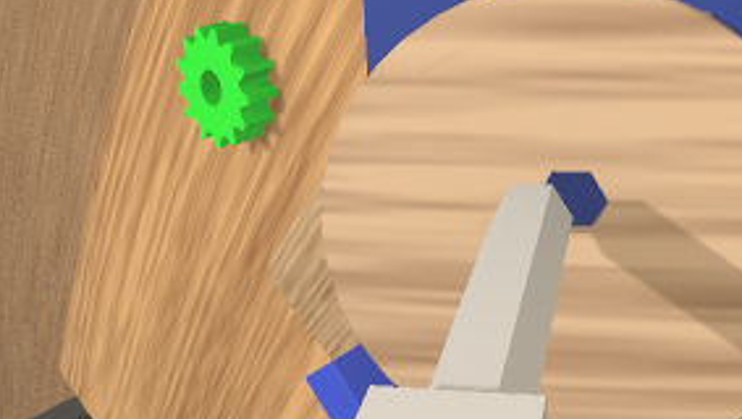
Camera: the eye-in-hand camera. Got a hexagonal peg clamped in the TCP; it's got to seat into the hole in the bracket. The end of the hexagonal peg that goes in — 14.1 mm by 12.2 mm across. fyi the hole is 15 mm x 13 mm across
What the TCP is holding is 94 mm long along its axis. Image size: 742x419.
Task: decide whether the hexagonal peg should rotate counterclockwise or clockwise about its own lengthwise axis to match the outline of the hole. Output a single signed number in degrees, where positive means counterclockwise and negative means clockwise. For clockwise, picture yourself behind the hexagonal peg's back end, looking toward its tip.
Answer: 0
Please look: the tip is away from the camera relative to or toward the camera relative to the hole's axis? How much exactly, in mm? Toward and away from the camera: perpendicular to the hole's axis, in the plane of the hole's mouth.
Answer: toward, 3.1 mm
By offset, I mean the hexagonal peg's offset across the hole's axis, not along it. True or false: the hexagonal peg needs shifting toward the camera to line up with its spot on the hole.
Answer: False
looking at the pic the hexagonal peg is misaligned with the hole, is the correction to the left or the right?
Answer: to the right
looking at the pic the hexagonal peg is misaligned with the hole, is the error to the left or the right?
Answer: to the left
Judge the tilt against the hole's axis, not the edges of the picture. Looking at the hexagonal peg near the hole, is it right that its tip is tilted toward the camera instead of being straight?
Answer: Yes
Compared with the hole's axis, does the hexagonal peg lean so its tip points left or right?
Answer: left
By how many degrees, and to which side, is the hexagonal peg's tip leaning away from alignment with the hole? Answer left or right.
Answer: 2 degrees, left
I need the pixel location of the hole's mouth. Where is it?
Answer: [571, 202]
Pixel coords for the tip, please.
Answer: [533, 215]
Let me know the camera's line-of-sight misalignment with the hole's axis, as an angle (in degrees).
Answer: 22 deg
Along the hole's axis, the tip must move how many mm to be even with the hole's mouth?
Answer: 19.0 mm
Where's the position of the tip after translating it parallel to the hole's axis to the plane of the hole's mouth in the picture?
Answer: [546, 179]
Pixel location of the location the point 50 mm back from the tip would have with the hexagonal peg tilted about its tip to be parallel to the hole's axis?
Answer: [481, 360]
